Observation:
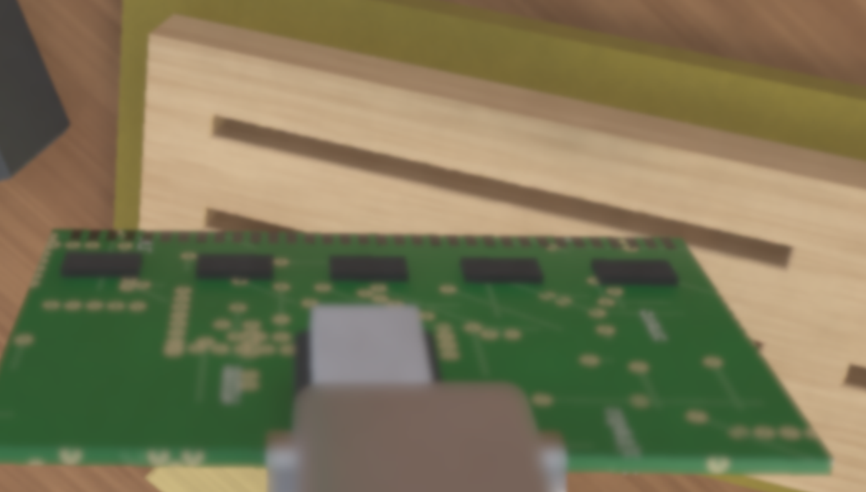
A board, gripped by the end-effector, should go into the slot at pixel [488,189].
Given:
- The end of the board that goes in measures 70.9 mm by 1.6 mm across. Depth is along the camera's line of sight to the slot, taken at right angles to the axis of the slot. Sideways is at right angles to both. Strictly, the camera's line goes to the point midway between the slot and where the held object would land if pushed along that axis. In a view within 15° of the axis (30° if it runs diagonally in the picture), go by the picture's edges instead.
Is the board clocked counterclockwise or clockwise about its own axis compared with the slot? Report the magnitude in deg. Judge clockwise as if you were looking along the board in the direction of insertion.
counterclockwise, 6 deg
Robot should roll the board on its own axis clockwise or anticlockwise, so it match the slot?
clockwise
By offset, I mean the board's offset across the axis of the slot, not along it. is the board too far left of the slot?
yes
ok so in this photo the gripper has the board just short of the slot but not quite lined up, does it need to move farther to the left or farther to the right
farther to the right
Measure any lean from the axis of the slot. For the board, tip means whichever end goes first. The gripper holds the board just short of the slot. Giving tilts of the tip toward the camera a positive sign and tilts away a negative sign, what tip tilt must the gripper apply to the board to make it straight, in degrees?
+14°
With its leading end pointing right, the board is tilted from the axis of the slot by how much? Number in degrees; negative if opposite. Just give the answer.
-14
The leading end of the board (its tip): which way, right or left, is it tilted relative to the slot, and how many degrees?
Left, 14°
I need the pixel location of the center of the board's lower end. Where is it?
[366, 239]
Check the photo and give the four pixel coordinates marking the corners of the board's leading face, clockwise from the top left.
[65, 228], [668, 236], [667, 250], [66, 241]
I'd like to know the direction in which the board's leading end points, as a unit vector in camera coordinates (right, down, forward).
[0.00, -0.41, 0.91]
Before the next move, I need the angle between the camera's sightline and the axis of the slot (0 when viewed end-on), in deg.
26 deg
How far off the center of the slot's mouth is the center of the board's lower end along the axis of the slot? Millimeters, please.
19.5 mm
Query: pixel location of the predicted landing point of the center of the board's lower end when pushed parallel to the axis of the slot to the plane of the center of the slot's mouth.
[410, 172]
